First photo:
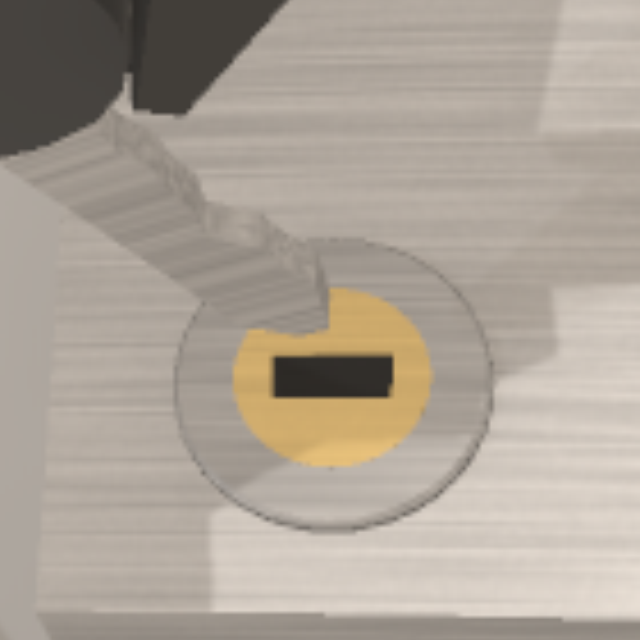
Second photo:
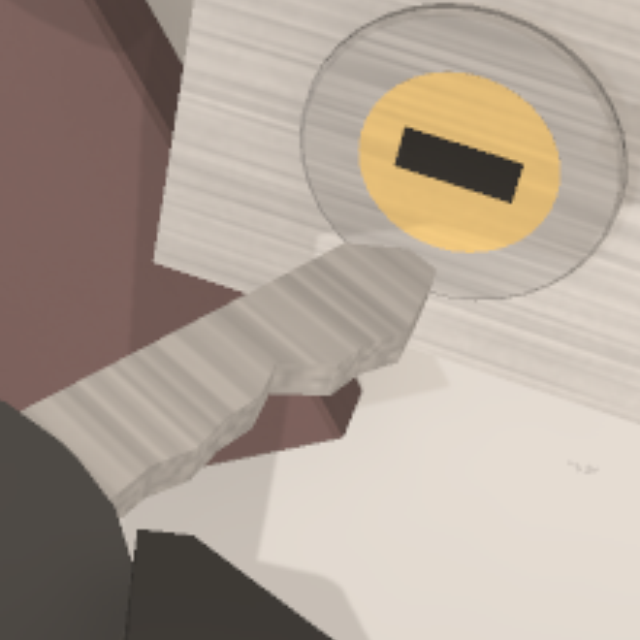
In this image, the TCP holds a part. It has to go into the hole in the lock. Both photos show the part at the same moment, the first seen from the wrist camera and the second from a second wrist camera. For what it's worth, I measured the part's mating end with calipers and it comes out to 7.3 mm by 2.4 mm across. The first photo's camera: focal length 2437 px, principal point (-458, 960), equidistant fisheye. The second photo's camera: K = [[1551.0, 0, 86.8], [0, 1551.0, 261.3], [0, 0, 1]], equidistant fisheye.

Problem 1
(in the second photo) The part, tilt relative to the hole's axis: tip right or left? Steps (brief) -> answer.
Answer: Tip at (417, 274)
20 mm back along its center line: (169, 415)
If it were straight, that would be at (328, 498)
The difference has a component of 181.4 px left
At about 19.81 px/mm, that's 181.4 / 19.81 = 9.2 mm
Its back end leans asin(9.2 / 20) = 27° that way, so its tip points right
=> right
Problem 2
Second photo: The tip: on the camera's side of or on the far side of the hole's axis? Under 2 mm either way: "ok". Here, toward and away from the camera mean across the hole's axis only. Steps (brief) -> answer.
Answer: The second photo: tip at (417, 274), hole at (458, 164)
The first photo: tip at (315, 315), hole at (331, 376)
Let g be the gap along the axis, d the offset away from the second photo's camera, and s the offset to the right in the second photo
s ≈ 0.1 mm
In the second photo it looks 6.9 mm out along the axis: 0.53 g + 0.85 d = 6.9
In the first photo it looks 3.9 mm out along the axis: 0.46 g - 0.86 d - 0.23 s = 3.9
Solving: g = 10.9 mm, d = 1.3 mm
=> ok
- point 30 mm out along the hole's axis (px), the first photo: (279, 132)
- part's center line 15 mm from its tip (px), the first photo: (172, 212)
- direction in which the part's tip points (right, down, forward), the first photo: [0.76, 0.21, 0.61]
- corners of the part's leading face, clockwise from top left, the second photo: (408, 248), (436, 269), (426, 300), (399, 279)
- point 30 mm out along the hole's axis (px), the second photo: (338, 468)
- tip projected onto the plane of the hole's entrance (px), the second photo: (453, 181)
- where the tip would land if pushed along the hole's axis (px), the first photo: (331, 394)
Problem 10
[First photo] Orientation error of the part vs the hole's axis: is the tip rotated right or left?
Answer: right
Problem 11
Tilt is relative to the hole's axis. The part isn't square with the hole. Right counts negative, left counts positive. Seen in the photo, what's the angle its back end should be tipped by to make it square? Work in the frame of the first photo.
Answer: -27°
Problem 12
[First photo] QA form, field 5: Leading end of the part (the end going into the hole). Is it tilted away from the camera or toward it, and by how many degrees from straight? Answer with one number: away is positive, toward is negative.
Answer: -5°
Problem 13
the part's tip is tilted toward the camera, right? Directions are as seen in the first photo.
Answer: yes
